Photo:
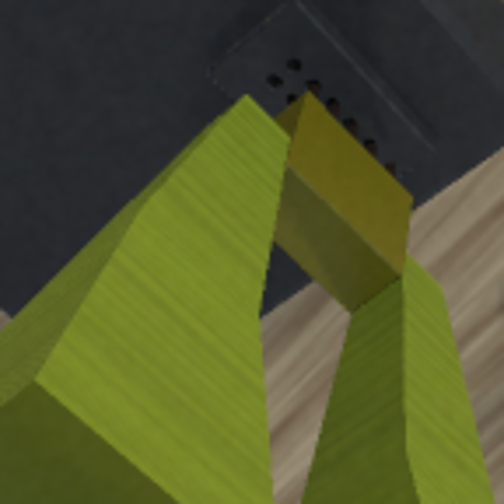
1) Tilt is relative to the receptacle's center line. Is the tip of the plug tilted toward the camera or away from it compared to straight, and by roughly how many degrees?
Away from the camera, 2°
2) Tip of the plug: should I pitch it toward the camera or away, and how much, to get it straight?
Toward, 2°
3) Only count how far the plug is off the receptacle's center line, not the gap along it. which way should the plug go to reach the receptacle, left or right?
left
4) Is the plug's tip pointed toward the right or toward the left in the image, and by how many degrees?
Toward the left, 3°
